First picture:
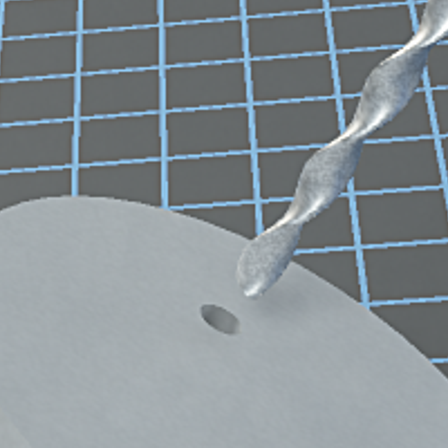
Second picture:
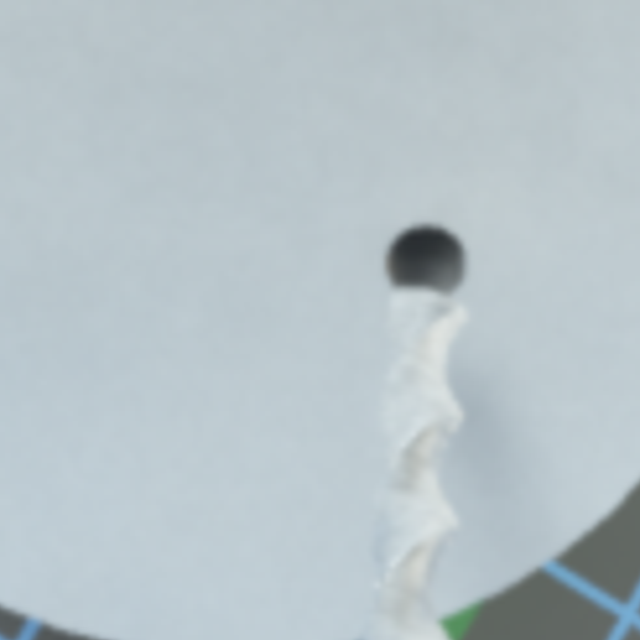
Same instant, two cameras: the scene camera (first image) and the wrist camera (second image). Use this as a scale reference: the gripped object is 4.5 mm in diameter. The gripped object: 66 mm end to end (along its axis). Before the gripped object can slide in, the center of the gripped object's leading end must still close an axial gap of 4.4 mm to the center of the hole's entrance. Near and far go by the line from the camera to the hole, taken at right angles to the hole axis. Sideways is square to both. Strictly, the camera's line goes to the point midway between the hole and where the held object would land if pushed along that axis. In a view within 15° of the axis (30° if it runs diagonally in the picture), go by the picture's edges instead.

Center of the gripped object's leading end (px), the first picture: [246, 285]
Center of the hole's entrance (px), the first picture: [221, 319]
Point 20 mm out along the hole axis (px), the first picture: [314, 162]
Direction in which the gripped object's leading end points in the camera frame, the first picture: [-0.47, 0.78, 0.40]
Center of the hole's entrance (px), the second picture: [426, 263]
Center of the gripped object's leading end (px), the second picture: [428, 306]
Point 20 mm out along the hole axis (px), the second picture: [430, 411]
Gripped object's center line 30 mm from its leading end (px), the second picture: [411, 597]
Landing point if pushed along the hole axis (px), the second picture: [427, 276]
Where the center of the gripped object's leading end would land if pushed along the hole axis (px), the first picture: [226, 319]

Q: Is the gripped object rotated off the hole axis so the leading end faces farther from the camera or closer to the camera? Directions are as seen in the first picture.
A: Closer

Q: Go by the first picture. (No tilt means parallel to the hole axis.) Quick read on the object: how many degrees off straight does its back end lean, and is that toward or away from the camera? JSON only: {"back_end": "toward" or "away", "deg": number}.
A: {"back_end": "away", "deg": 2}

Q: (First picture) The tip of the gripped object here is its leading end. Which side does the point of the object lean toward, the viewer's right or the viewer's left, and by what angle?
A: The viewer's left, 5°

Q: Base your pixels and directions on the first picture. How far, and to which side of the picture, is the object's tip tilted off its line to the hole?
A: 5° to the left

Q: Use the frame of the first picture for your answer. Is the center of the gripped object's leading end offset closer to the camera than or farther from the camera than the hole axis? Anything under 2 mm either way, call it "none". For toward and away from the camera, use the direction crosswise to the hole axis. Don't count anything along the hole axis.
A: none

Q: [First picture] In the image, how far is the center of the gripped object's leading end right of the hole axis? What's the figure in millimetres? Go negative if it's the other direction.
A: 0.4
